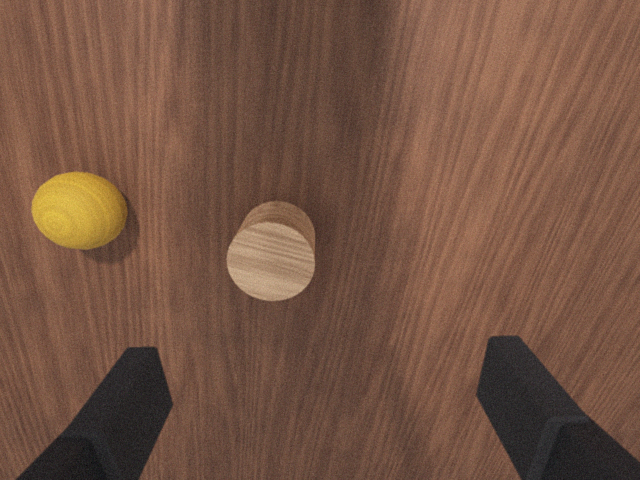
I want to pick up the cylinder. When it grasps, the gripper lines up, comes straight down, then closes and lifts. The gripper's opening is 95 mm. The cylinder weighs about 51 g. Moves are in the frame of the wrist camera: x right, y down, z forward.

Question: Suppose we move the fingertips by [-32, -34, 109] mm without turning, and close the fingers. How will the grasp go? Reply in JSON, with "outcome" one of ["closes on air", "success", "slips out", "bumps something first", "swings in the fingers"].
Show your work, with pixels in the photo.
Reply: Open fingertips: [196, 251] and [346, 246]
Their height above the table: 23 mm
Way in: clear.
The fingers overlap it by 18 mm from their tips.
Width at the pads: 51 mm
Once gripped, the pads press on it head-on.
Weight: about 51 g
Center of mass: [274, 248], 2 mm horizontally from the middle of where it's gripped
The pads can hold that.
Answer: {"outcome": "success"}

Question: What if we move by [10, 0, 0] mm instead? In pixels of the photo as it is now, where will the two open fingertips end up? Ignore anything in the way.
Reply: [198, 376] and [512, 367]

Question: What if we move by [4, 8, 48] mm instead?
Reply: [226, 351] and [438, 344]

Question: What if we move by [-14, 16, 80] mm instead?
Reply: [208, 344] and [382, 339]

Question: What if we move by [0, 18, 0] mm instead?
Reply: [166, 435] and [480, 425]

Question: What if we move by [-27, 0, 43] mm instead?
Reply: [151, 335] and [370, 328]

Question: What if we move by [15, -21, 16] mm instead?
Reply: [230, 297] and [501, 289]
